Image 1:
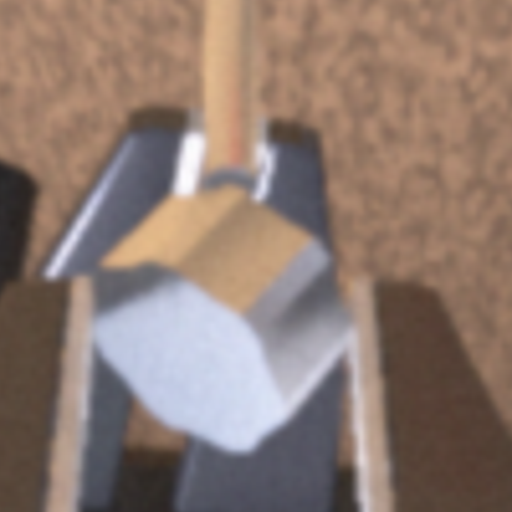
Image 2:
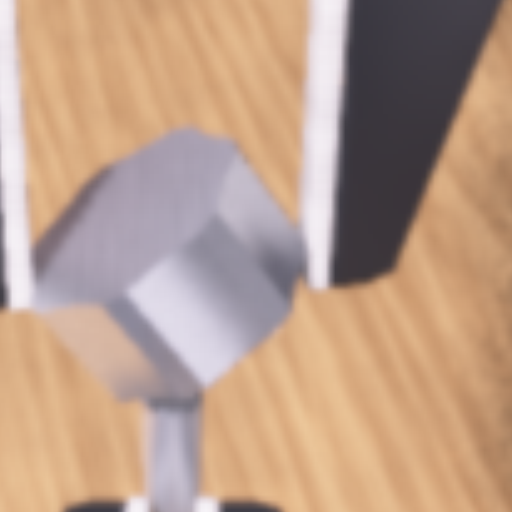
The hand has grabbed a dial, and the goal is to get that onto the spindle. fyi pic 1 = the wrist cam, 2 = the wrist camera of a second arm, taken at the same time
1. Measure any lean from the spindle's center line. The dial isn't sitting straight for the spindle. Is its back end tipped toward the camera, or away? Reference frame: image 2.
Toward

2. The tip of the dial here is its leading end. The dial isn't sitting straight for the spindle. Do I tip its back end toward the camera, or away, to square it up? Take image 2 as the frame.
Away

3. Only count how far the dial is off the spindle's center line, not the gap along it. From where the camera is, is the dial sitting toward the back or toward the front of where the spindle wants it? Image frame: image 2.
front

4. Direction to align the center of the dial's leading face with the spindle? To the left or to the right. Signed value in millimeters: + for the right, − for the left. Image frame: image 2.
-3.1

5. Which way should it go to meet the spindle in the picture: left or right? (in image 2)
Left
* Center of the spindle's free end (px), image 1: (230, 190)
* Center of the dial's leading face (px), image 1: (254, 278)
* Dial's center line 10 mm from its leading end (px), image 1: (201, 335)
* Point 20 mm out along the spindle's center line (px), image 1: (229, 320)
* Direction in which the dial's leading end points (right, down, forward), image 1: [0.56, -0.54, 0.63]
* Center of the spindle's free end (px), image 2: (173, 394)
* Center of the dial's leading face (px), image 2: (203, 311)
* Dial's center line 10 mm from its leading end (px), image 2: (147, 243)
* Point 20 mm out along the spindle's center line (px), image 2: (173, 227)
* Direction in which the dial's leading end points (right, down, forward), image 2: [0.54, 0.65, 0.54]
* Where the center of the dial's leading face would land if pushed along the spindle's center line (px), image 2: (202, 405)
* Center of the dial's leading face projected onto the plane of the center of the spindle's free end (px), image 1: (254, 206)
